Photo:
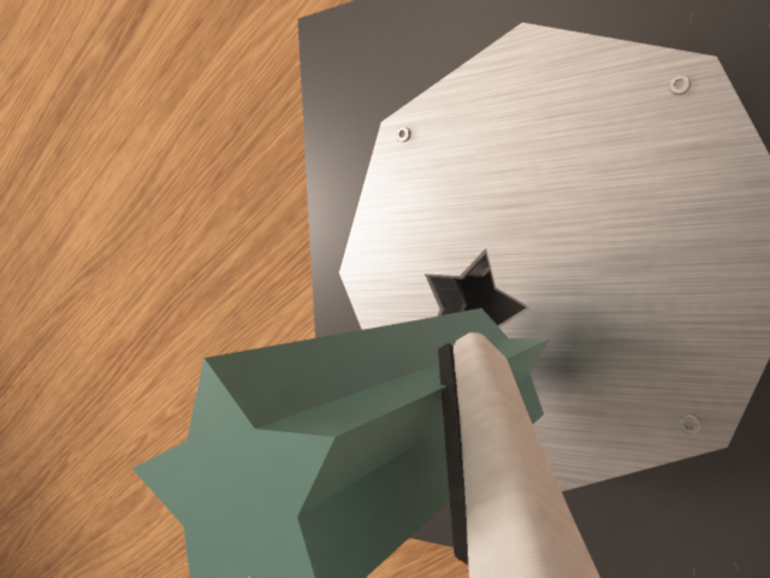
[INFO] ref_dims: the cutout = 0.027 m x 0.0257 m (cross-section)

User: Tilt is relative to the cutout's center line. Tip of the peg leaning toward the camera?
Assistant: No

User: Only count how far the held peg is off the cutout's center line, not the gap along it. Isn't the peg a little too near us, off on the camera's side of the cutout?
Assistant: Yes

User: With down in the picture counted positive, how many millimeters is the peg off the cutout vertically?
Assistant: 15 mm

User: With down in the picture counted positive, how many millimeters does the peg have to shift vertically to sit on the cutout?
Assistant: -15 mm

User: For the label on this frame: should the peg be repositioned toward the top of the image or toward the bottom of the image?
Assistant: Top
